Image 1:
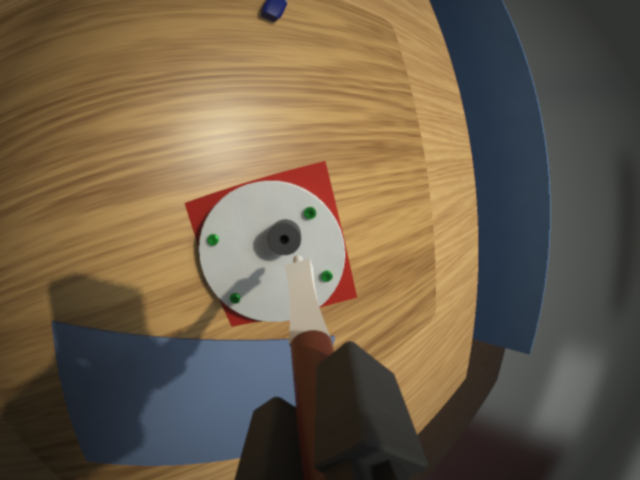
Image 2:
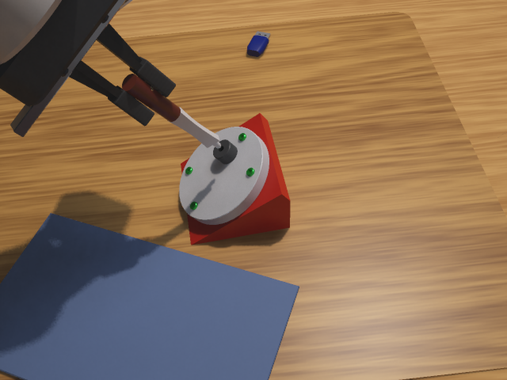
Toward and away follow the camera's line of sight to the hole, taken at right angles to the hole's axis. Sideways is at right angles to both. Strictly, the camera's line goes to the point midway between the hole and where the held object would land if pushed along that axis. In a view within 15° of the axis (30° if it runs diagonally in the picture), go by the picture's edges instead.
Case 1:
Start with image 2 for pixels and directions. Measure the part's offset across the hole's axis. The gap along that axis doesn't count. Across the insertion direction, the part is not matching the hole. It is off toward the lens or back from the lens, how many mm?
Toward the lens, 8 mm.

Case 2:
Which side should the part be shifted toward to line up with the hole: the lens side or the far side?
the far side

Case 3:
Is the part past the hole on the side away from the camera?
No

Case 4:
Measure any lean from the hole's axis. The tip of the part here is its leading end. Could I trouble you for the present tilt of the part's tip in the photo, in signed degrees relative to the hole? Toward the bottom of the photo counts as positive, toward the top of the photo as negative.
-2.2°

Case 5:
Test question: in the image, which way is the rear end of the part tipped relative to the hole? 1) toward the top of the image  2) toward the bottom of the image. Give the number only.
2

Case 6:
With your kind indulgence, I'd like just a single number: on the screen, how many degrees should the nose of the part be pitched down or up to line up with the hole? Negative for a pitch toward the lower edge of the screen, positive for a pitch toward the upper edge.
-2.2°

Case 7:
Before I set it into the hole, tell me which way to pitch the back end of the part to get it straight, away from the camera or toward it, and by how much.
Away from the camera by 8.4°

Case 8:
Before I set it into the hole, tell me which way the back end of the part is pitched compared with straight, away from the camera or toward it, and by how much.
Toward the camera by 8.4°
